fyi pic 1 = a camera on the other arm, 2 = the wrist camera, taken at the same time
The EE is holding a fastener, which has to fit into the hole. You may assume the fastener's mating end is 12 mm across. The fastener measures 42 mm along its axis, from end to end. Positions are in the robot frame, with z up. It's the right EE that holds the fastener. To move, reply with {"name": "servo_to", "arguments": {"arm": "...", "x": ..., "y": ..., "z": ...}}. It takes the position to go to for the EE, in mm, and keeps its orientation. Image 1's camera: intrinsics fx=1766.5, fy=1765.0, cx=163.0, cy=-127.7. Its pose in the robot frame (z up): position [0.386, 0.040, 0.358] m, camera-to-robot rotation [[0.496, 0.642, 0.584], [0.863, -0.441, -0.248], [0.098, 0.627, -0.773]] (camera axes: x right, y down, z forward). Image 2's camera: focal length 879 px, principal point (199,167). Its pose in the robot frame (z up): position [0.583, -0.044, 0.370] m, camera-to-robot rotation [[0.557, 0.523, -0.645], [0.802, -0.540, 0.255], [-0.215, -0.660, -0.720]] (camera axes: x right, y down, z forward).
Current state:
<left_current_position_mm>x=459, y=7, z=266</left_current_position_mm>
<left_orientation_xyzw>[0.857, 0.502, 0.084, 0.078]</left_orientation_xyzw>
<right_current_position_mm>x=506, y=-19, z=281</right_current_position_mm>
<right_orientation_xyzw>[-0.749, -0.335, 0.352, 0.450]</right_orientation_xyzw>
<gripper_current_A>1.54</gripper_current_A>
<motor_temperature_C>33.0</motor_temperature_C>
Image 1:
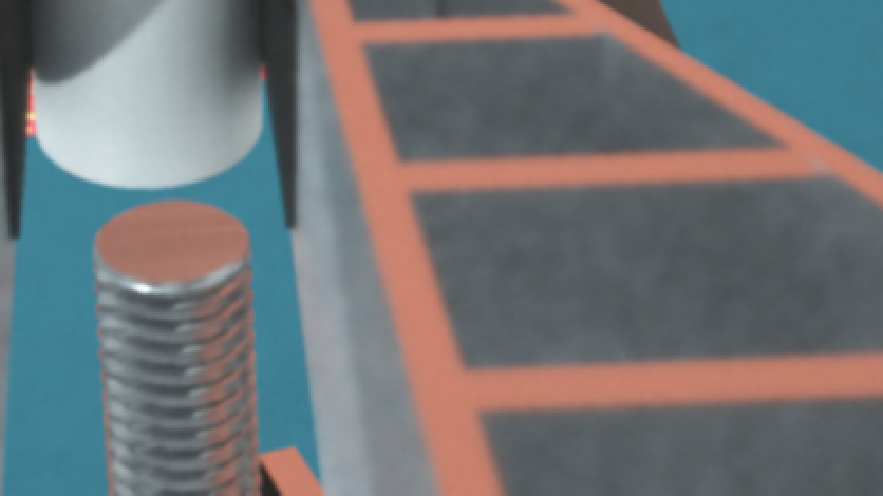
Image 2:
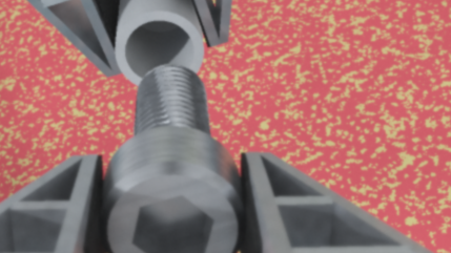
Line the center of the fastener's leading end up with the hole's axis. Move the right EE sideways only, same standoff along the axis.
{"name": "servo_to", "arguments": {"arm": "right", "x": 505, "y": -20, "z": 283}}
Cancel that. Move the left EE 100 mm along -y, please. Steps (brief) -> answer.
Now at x=459, y=7, z=266
Move by x=0, y=-100, z=0
x: 459 + 0 = 459
y: 7 - 100 = -93
z: 266 + 0 = 266
=> {"name": "servo_to", "arguments": {"arm": "left", "x": 459, "y": -93, "z": 266}}
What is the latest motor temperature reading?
33.0 C
